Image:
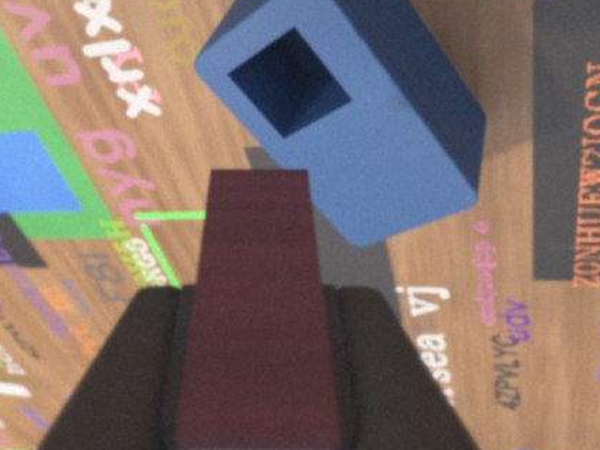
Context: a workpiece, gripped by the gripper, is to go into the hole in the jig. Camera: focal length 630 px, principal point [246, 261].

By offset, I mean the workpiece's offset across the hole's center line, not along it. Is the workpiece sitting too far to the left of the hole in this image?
No
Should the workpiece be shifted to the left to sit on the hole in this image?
Yes
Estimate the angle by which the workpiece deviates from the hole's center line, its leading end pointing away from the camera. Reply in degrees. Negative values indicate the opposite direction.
17
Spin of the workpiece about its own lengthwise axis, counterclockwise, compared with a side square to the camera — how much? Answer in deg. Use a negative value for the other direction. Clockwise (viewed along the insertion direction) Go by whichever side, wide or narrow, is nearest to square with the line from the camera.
0
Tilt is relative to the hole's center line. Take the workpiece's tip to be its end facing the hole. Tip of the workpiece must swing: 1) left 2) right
2
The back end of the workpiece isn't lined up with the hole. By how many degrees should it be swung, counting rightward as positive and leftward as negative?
-12°
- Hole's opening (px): [288, 87]
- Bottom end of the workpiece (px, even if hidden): [258, 207]
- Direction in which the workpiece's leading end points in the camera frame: [0.02, -0.60, 0.80]
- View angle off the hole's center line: 36°
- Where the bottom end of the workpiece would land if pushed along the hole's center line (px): [309, 91]
